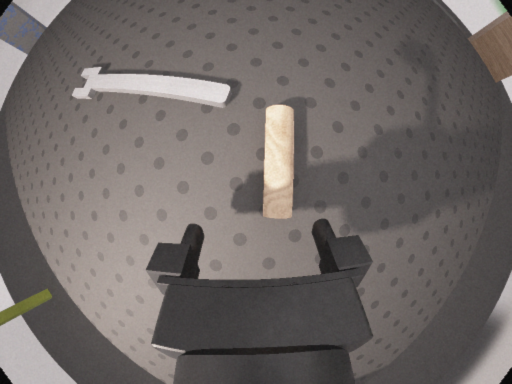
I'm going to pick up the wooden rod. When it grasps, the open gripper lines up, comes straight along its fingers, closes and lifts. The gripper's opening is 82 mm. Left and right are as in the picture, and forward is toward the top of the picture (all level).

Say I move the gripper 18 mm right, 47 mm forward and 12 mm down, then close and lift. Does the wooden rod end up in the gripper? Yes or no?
No

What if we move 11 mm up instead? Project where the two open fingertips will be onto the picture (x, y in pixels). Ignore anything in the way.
(200, 234) and (315, 230)

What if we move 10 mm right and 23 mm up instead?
(209, 239) and (335, 232)

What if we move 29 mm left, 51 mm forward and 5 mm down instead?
(171, 166) and (273, 160)
